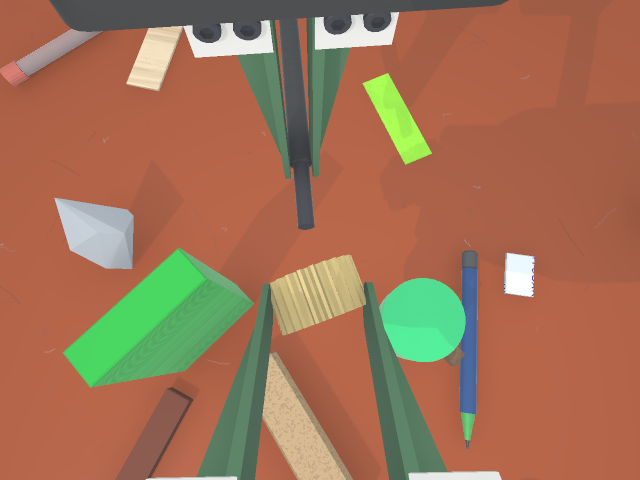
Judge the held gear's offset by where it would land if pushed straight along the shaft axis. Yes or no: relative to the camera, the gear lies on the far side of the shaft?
Yes
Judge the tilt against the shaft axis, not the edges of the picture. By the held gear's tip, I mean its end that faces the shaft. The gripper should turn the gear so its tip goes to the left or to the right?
So the tip goes to the right.
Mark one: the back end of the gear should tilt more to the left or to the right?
left
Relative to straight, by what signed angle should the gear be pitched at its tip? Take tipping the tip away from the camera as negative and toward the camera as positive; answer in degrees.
-9°
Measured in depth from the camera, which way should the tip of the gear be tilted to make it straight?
Away from the camera
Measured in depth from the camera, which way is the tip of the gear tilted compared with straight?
Toward the camera
